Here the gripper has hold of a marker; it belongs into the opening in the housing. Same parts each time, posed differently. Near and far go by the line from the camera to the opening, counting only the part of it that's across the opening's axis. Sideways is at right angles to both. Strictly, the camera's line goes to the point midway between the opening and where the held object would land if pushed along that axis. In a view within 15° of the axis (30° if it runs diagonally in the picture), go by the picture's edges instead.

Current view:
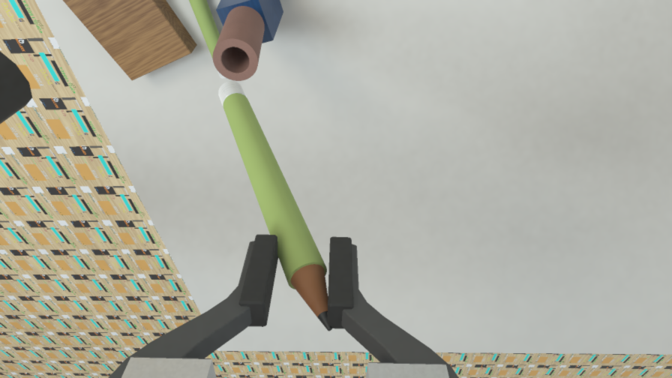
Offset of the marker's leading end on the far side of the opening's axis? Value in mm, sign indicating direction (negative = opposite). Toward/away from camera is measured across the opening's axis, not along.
1
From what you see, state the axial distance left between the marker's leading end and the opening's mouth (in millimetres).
31

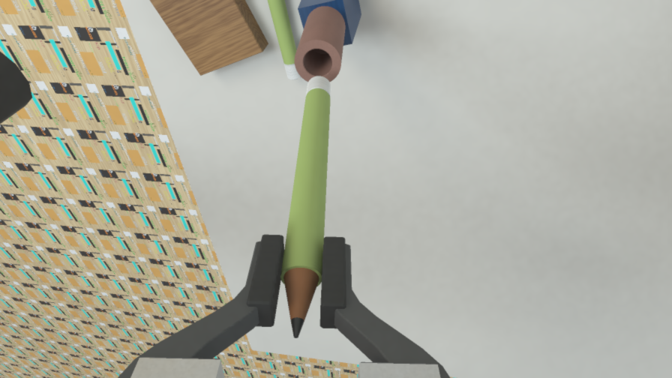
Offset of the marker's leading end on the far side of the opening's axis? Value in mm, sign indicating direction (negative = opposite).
7
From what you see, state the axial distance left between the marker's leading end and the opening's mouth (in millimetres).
10

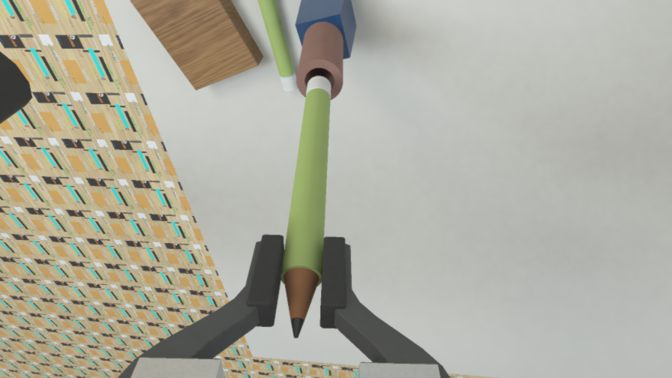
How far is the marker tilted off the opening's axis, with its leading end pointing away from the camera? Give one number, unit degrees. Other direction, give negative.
0
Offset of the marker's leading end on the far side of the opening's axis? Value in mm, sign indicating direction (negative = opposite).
0
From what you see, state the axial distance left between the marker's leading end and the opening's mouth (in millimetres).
5

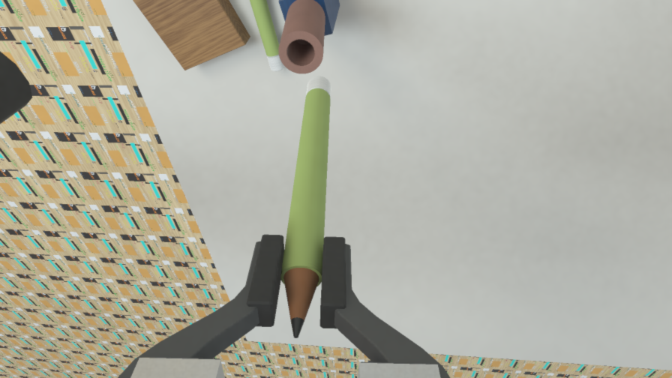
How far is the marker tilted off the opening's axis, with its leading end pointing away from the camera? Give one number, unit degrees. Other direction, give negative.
1
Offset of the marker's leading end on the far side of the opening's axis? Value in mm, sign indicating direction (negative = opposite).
5
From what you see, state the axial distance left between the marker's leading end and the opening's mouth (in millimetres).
23

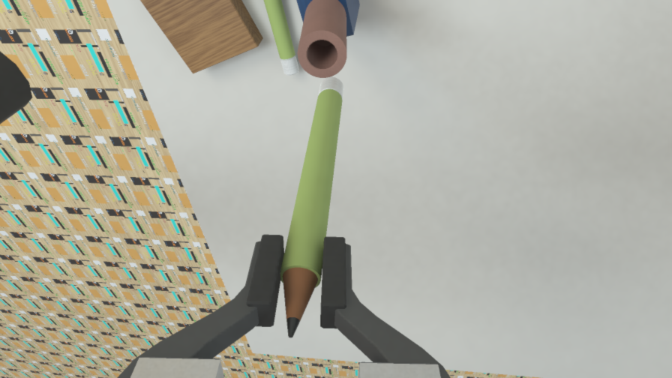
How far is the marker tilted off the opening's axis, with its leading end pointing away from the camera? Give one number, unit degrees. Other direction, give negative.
0
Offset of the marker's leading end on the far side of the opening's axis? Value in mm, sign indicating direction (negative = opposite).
15
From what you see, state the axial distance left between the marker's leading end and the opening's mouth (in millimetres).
3

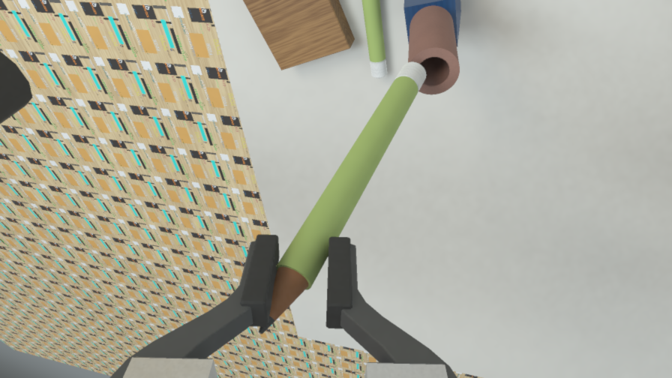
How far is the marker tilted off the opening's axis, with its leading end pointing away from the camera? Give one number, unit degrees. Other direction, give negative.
-2
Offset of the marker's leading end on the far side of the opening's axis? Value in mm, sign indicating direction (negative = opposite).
-2
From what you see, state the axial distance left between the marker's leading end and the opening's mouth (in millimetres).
3

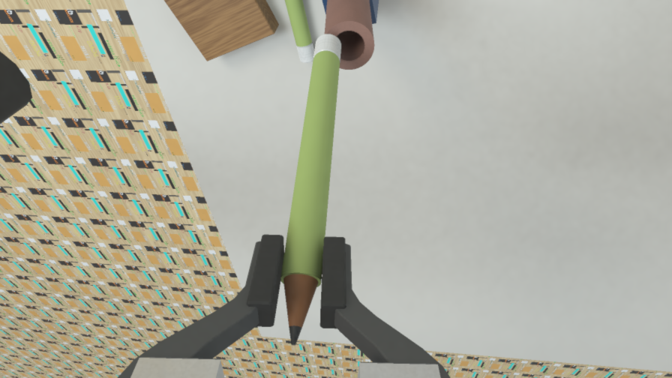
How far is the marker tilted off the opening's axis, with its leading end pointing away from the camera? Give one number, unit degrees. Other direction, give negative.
-10
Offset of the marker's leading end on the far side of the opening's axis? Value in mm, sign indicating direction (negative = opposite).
-2
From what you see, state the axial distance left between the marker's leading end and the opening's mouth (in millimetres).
2

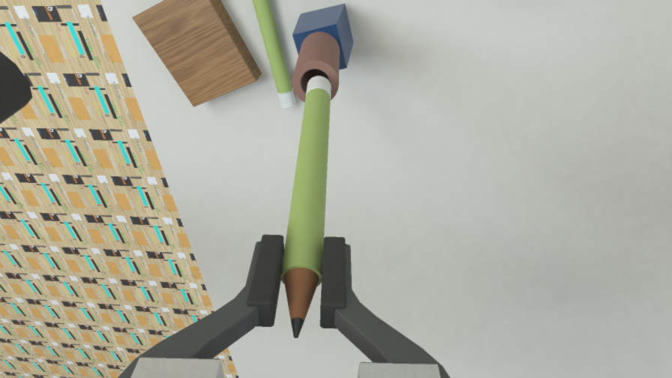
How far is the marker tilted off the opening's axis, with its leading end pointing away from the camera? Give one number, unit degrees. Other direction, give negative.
-6
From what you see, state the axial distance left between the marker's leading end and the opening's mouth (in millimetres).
3
